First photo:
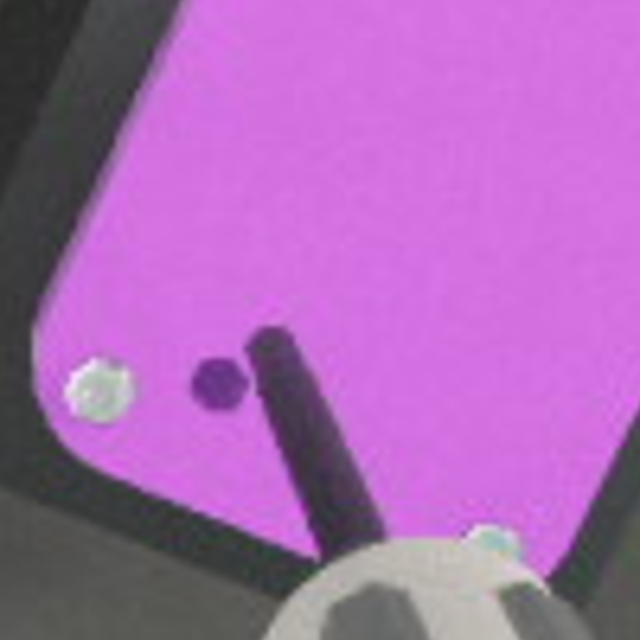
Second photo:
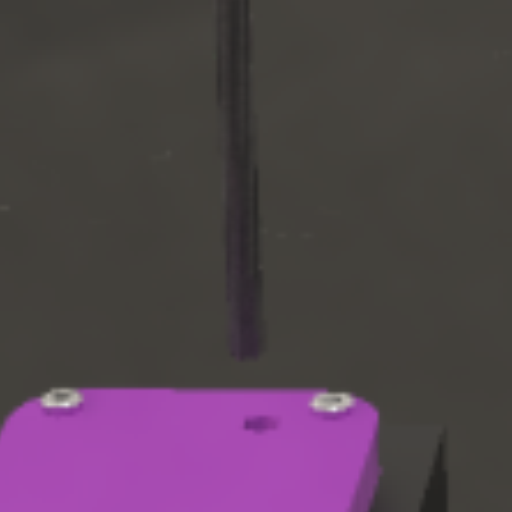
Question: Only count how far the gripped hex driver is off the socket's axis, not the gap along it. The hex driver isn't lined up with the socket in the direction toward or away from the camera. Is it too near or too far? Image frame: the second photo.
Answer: Too near

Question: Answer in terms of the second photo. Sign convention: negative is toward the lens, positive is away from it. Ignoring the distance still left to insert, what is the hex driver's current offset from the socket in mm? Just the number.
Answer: -5.8

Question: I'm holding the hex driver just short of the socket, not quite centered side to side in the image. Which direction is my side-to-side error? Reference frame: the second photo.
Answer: Leftward.

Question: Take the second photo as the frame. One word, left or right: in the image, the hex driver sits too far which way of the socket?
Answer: left
